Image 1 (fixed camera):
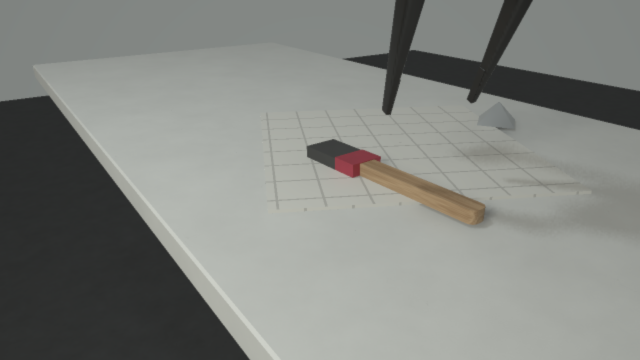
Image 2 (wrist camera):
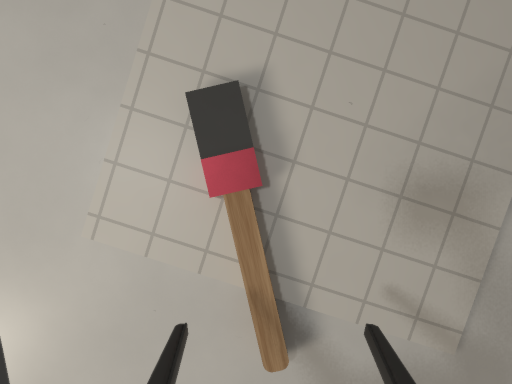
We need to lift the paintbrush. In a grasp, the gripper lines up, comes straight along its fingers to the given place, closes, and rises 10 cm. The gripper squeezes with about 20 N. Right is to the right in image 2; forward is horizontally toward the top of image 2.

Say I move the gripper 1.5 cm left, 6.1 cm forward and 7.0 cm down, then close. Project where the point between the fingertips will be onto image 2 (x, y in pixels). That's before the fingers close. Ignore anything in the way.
(246, 188)

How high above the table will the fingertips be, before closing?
0.7 cm

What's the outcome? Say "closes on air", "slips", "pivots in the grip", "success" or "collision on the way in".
success

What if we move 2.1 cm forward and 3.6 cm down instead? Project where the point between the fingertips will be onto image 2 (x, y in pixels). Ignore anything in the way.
(271, 259)

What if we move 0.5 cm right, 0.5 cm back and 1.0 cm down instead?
(284, 328)

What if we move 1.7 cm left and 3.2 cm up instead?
(232, 379)

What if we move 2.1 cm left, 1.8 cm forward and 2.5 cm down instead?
(232, 271)

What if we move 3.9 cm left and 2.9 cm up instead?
(168, 373)

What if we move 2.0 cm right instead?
(322, 328)

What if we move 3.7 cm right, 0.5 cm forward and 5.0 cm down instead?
(329, 277)

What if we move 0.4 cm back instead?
(276, 337)
